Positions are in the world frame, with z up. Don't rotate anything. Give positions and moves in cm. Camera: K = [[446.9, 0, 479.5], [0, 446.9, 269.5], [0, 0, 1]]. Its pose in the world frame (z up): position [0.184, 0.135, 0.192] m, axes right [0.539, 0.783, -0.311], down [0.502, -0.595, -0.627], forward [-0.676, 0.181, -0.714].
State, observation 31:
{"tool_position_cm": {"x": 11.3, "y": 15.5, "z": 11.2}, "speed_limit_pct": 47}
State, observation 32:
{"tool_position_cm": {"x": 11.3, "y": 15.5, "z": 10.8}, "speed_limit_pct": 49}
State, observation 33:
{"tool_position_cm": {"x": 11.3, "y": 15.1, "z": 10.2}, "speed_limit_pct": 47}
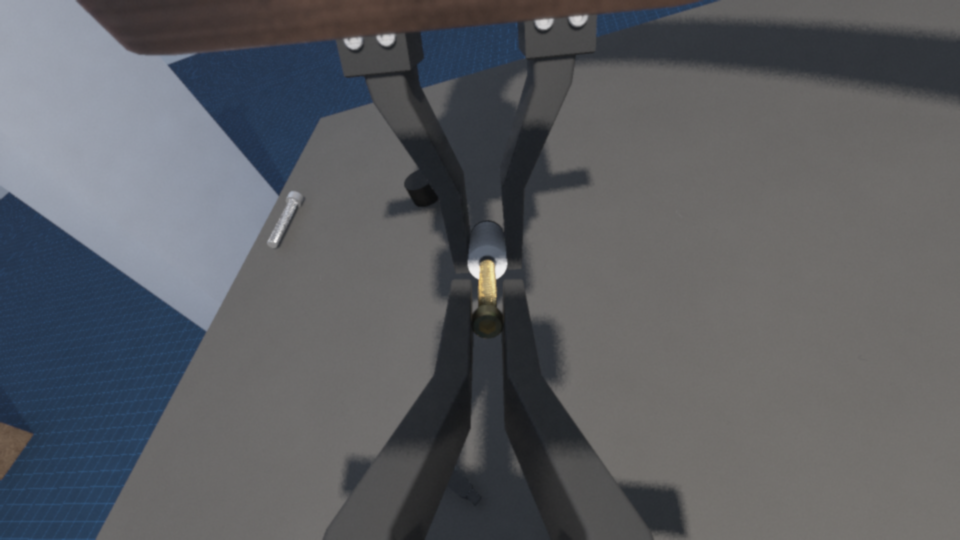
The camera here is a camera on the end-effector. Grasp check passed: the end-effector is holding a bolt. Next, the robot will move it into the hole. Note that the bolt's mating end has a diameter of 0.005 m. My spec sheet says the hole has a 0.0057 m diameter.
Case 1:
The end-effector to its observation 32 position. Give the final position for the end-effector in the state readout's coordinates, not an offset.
{"x": 11.3, "y": 15.5, "z": 10.8}

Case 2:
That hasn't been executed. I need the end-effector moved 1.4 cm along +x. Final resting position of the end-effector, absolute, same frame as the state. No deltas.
{"x": 12.7, "y": 15.1, "z": 10.2}

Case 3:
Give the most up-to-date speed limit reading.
47%
